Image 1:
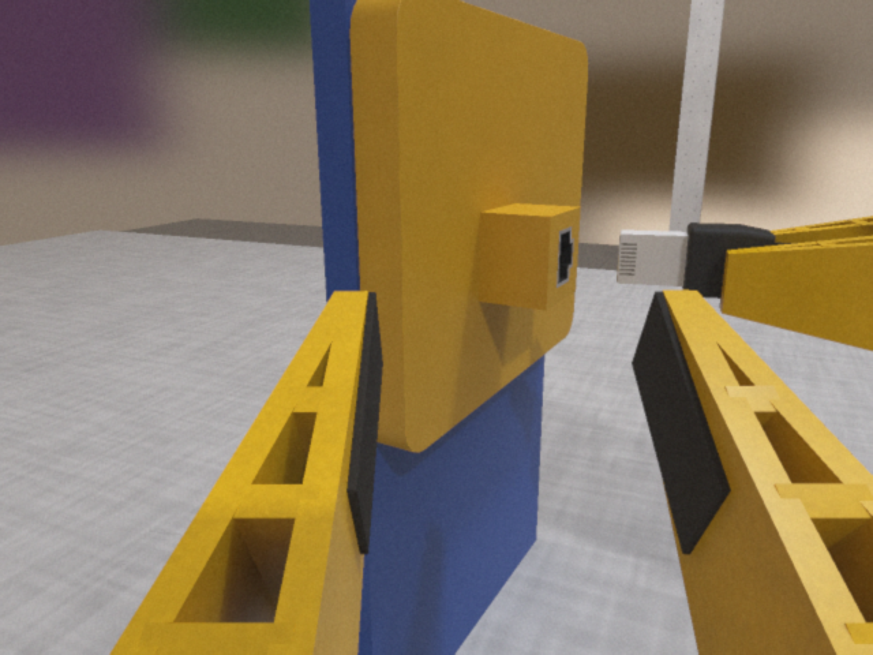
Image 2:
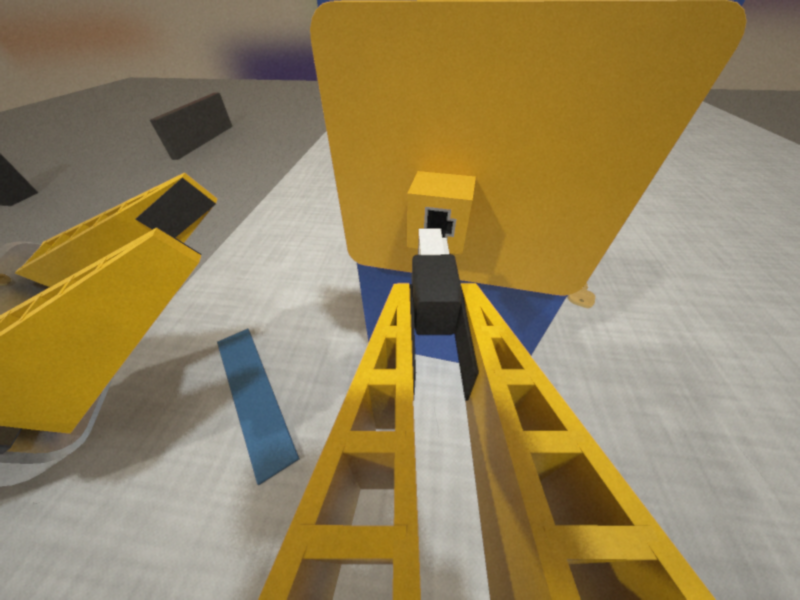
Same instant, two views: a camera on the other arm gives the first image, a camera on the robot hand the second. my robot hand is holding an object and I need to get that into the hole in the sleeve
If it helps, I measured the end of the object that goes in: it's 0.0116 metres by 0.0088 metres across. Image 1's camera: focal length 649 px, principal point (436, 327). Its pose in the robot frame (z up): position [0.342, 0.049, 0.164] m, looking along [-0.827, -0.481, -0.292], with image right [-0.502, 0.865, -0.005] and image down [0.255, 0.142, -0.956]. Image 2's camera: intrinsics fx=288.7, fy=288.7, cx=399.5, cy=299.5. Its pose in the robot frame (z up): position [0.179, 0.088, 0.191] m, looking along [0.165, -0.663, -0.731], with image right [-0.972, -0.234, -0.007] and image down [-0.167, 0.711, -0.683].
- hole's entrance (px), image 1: (564, 256)
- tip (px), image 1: (618, 256)
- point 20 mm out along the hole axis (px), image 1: (646, 264)
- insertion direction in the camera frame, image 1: [-0.87, -0.14, 0.48]
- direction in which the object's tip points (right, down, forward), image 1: [-0.96, -0.07, 0.28]
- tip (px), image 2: (428, 244)
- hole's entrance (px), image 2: (436, 225)
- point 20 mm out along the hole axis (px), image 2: (426, 260)
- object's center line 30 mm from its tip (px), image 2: (436, 313)
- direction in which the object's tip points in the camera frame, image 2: [0.00, -0.73, 0.69]
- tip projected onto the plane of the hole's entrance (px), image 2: (434, 222)
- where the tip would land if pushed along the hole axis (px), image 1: (563, 251)
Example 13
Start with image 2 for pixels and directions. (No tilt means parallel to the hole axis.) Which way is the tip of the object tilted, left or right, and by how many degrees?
Left, 13 degrees
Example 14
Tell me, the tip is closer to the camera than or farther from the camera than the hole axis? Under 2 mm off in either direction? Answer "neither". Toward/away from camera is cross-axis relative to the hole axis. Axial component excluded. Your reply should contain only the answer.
neither
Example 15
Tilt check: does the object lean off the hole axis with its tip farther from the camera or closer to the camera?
farther
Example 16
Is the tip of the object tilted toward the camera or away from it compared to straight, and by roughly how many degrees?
Away from the camera, 3°
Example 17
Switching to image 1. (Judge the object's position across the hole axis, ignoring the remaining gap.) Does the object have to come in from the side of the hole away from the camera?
No
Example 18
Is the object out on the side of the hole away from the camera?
No
